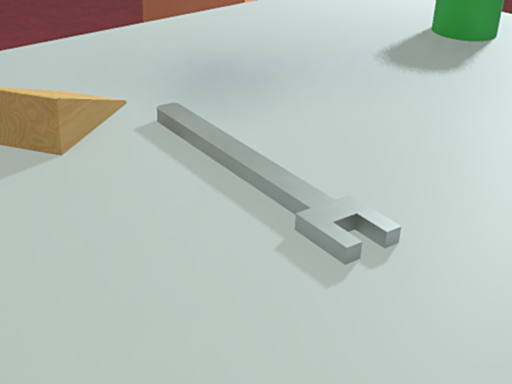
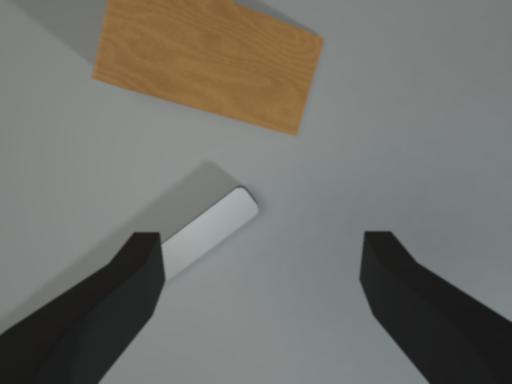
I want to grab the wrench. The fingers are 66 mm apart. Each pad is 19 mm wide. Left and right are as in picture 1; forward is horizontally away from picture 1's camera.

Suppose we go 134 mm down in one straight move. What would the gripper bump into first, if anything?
The wrench
